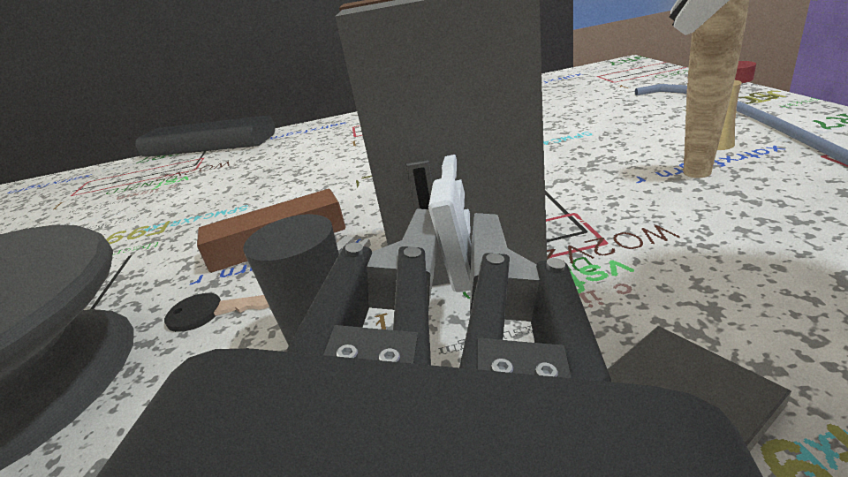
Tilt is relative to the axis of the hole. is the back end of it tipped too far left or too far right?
left

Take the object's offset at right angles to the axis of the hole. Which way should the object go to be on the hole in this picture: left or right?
left

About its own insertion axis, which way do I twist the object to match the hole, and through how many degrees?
Clockwise, through 6 degrees.

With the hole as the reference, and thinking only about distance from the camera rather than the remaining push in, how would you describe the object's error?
Closer to the camera than the target

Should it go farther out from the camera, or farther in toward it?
Farther out from the camera, 6.2 mm.

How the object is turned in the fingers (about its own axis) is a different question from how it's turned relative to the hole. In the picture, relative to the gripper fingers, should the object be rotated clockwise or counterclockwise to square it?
It should be rotated clockwise.

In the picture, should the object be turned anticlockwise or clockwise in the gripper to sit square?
clockwise

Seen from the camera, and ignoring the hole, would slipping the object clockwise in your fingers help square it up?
Yes
